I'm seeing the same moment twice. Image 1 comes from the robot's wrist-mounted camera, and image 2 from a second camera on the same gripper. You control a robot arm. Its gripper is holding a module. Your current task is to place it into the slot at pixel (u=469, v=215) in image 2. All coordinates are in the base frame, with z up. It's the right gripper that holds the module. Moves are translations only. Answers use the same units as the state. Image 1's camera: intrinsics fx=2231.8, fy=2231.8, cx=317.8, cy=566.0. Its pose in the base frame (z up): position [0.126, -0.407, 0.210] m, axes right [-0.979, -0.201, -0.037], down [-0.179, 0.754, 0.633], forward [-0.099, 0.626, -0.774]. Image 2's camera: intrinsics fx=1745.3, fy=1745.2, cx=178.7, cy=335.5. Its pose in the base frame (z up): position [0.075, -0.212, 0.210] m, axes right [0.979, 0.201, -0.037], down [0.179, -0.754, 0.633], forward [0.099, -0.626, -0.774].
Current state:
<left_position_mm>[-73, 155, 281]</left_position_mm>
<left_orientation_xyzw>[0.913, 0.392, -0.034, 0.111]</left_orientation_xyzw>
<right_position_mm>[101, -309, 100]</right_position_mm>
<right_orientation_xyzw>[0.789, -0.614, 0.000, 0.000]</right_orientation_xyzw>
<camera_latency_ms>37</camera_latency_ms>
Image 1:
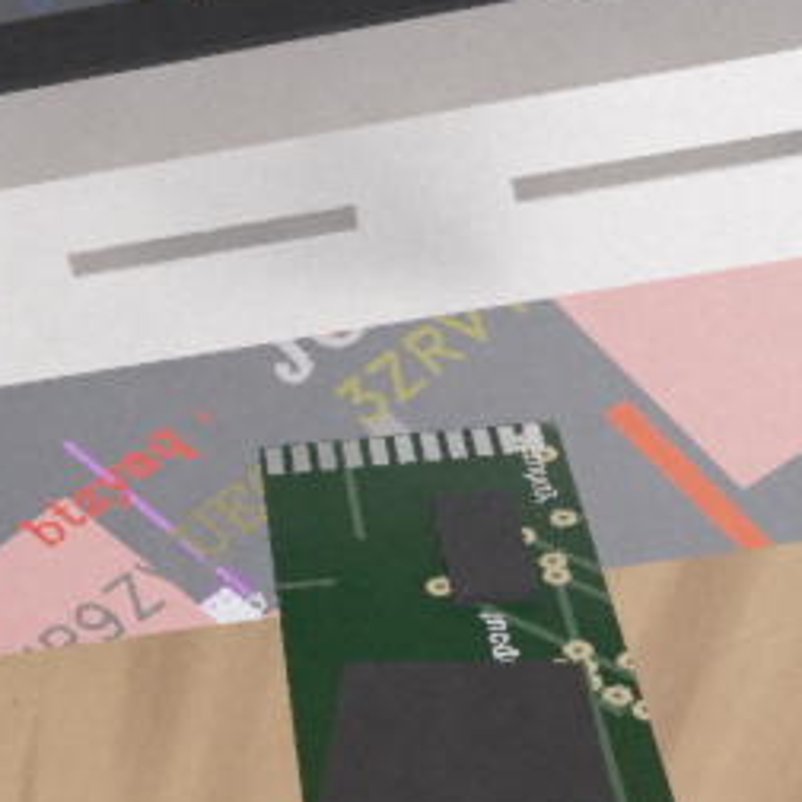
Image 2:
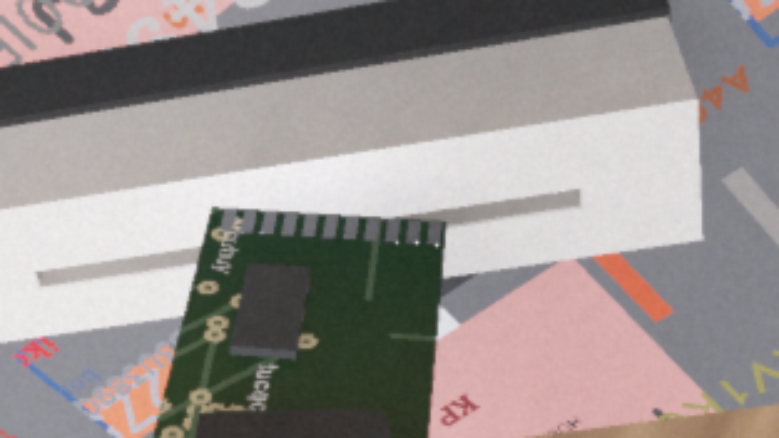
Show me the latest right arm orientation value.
[0.789, -0.614, 0.000, 0.000]
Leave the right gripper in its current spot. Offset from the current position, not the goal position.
[0, 0, 0]
